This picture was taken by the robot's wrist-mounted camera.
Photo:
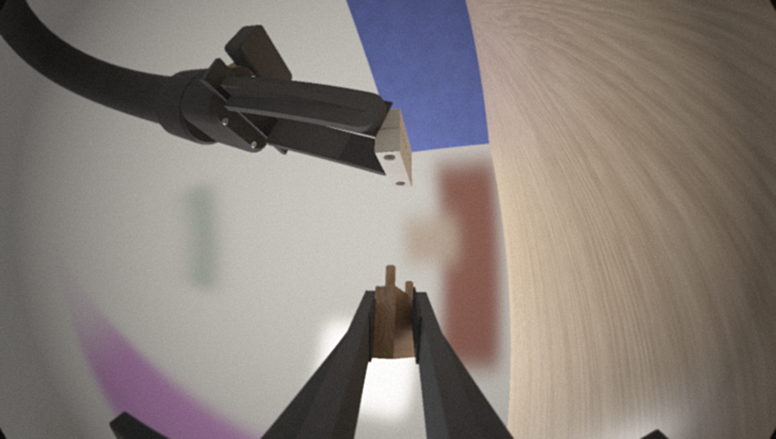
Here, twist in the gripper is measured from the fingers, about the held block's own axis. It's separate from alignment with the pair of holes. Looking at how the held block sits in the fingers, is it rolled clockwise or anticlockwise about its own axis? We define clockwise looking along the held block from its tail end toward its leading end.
Anticlockwise
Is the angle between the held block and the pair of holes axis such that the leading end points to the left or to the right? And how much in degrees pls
Right, 0.6 deg
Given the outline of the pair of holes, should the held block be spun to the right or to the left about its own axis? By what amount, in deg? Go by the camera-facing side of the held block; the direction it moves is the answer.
Right, 8.5 deg
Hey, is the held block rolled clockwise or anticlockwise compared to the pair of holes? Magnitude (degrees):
Anticlockwise, 8.5 deg
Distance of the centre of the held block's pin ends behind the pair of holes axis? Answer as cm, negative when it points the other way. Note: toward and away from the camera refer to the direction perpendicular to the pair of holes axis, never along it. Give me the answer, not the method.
1.4
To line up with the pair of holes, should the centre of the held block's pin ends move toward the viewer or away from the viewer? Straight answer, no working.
Toward
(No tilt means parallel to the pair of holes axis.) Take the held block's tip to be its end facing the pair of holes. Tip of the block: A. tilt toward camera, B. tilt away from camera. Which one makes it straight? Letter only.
A
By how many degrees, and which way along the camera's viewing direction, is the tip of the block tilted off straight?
11.6° away from the camera
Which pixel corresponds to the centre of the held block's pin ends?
(401, 274)
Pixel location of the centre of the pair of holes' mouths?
(395, 171)
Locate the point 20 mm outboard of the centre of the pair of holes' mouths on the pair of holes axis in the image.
(395, 210)
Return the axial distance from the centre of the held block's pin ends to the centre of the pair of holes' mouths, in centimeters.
4.9 cm
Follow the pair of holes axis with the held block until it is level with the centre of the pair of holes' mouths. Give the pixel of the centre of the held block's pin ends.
(401, 182)
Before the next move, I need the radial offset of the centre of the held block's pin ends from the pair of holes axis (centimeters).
1.4 cm
